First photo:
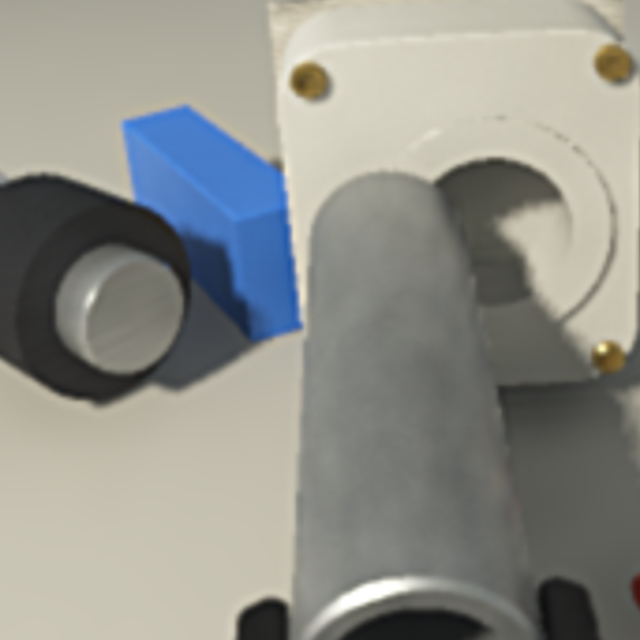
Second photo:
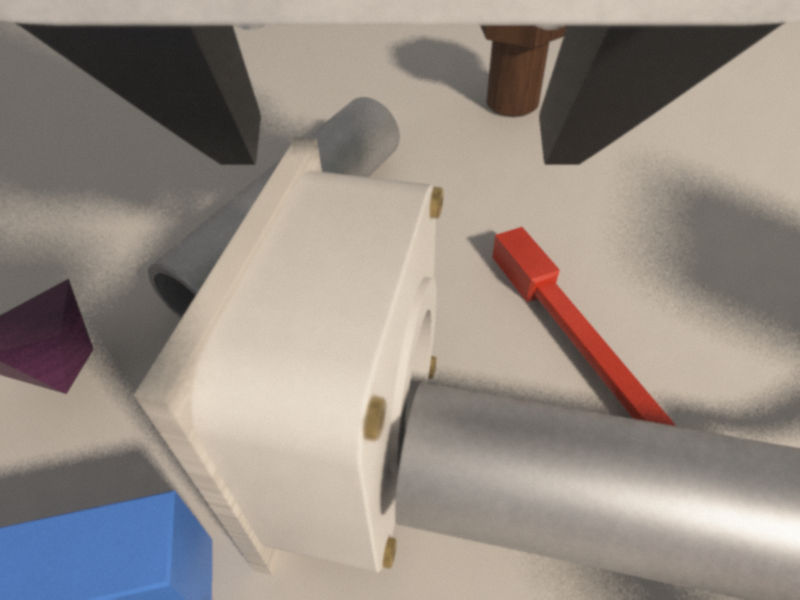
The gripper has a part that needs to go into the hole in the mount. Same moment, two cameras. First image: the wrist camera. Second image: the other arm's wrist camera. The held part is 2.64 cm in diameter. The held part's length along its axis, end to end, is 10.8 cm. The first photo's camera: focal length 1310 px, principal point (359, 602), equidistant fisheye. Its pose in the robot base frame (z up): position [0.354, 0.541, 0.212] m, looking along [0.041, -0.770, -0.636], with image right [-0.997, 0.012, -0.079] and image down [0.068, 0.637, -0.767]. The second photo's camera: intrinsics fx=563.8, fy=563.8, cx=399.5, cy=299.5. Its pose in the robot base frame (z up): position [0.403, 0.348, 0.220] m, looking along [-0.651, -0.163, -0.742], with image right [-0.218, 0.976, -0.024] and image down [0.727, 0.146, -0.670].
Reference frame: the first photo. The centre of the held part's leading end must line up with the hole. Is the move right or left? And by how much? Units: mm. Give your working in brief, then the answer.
Tip at (387, 242), hole at (491, 234)
Gap along the axis ≈ 1.8 mm
Pushed straight in, it lands at (387, 238)
Its miss has a component of 104.2 px left
Scale that way ≈ 5.86 px/mm
Offset = 104.2 / 5.86 = 17.8 mm
Answer: 17.8 mm right
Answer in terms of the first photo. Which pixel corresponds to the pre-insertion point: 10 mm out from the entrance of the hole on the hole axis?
(497, 258)
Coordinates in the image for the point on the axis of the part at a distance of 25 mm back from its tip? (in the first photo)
(392, 308)
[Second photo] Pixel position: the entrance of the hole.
(419, 374)
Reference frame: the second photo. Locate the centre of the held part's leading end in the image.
(410, 451)
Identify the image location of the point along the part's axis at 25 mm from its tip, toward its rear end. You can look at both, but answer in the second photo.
(543, 477)
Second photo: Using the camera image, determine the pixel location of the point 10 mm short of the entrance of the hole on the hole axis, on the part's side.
(466, 382)
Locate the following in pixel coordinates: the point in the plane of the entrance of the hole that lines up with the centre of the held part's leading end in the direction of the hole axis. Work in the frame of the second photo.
(400, 449)
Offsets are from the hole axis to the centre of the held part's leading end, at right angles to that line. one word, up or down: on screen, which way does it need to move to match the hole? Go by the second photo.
up
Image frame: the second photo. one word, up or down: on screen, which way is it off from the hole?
down
